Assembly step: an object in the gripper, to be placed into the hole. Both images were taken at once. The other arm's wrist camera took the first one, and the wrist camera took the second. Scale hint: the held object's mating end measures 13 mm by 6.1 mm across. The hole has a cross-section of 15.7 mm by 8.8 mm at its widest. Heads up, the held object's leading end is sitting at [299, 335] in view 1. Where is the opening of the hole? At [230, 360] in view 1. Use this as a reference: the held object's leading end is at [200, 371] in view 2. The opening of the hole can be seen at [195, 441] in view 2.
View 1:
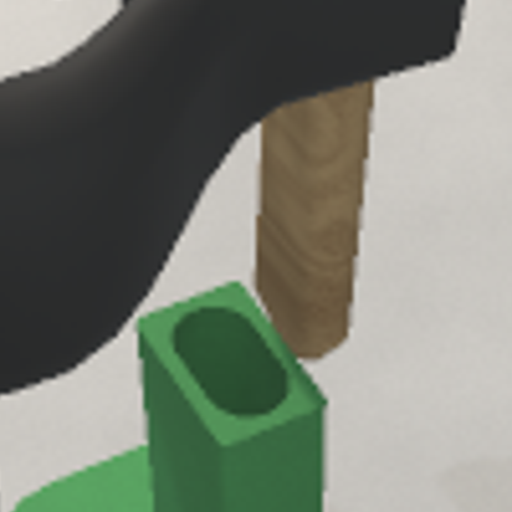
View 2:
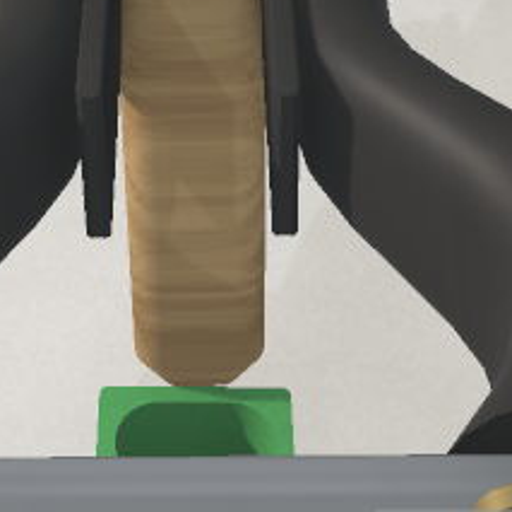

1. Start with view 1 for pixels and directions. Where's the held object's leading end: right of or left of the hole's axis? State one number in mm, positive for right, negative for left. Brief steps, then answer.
Leading end at [299, 335], hole at [230, 360]
Gap along the axis ≈ 0.3 mm
Pushed straight in, it lands at [299, 337]
Its miss has a component of 68.8 px right
Scale that way ≈ 9.75 px/mm
Offset = 68.8 / 9.75 = 7.1 mm
Final answer: 7.1
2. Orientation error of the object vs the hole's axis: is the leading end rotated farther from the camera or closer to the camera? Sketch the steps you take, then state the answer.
If it were straight, the object would be seen about 42° from end-on
It's seen about 45° from end-on
Its rear end leans 45 - 42 = 3° farther from the camera, so its leading end points closer to the camera
Final answer: Closer
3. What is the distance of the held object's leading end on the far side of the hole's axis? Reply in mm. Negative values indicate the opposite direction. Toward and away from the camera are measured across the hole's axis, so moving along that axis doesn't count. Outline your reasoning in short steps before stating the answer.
View 1: leading end at [299, 335], hole at [230, 360]
View 2: leading end at [200, 371], hole at [195, 441]
Let g be the gap along the axis, d the offset away from view 1's camera, and s the offset to the right in view 1
s ≈ 7.1 mm
In view 1 it looks 2.5 mm out along the axis: 0.66 g + 0.75 d - 0.02 s = 2.5
In view 2 it looks 0.4 mm across the axis (right is positive): -0.89 d + 0.46 s = 0.4
Solving: g = 0.3 mm, d = 3.2 mm
Final answer: 3.2
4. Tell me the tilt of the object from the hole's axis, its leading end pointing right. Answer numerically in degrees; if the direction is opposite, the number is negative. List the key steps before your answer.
Leading end at [299, 335]
20 mm back along its center line: [310, 184]
If it were straight, that would be at [300, 192]
The difference has a component of 10.1 px right
At about 10.56 px/mm, that's 10.1 / 10.56 = 1.0 mm
Its rear end leans asin(1.0 / 20) = 3° that way, so its leading end points left
Final answer: -3
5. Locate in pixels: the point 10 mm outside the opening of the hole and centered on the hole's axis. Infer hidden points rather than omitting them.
[228, 292]
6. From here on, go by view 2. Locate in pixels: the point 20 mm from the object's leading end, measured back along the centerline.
[196, 231]
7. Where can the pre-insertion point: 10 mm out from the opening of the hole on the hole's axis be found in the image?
[196, 380]
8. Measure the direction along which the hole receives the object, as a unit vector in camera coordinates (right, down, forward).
[0.00, 0.80, 0.61]
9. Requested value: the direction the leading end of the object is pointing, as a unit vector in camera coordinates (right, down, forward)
[0.03, 0.84, 0.55]
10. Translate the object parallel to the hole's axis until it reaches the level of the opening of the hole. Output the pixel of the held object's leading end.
[200, 373]
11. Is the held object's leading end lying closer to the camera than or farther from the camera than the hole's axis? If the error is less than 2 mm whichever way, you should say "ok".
Farther
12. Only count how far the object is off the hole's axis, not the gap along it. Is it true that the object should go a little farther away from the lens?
No
